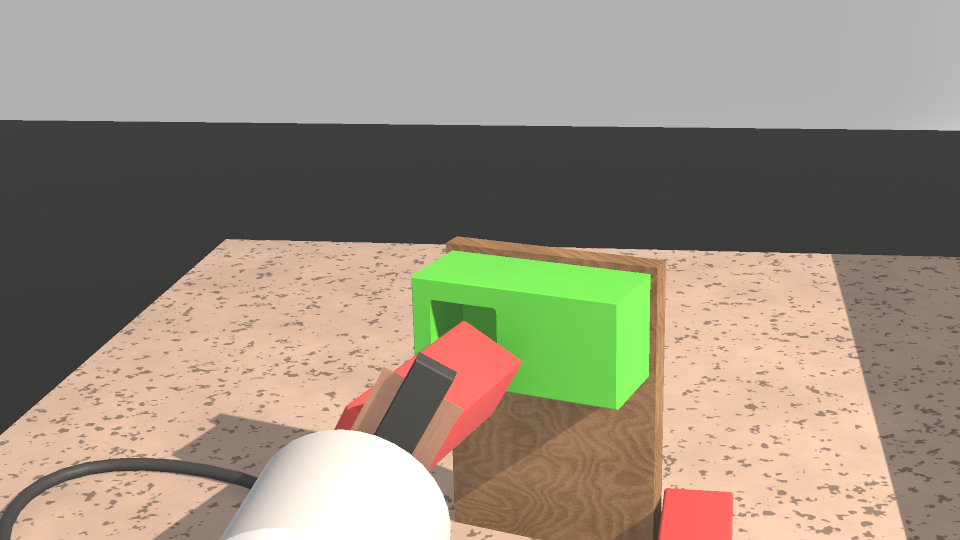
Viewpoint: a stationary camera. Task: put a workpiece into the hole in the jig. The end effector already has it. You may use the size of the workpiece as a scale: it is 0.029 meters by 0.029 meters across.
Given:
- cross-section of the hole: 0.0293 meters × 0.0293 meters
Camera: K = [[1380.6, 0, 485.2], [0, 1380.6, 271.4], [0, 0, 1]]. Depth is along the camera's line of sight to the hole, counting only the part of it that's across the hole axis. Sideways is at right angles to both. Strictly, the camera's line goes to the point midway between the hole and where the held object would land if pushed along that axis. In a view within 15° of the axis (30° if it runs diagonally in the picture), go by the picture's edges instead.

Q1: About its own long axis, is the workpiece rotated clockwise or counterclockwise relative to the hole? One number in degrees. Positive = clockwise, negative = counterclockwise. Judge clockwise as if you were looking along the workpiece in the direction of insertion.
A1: +29

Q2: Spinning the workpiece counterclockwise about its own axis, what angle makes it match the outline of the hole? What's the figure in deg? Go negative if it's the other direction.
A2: +29

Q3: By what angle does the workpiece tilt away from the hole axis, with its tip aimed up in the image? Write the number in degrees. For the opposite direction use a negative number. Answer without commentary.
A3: 0

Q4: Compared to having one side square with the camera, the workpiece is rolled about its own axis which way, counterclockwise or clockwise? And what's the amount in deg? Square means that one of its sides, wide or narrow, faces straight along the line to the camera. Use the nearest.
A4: counterclockwise, 19°
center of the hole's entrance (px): (463, 338)
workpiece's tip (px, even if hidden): (478, 367)
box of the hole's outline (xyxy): [429, 299, 497, 378]
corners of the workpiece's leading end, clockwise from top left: (465, 322), (520, 361), (491, 411), (438, 372)
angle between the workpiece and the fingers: 16°
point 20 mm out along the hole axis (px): (440, 355)
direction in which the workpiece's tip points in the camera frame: [0.43, -0.29, 0.86]
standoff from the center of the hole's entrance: 3 mm
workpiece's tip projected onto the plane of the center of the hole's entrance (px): (482, 364)
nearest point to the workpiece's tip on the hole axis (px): (459, 341)
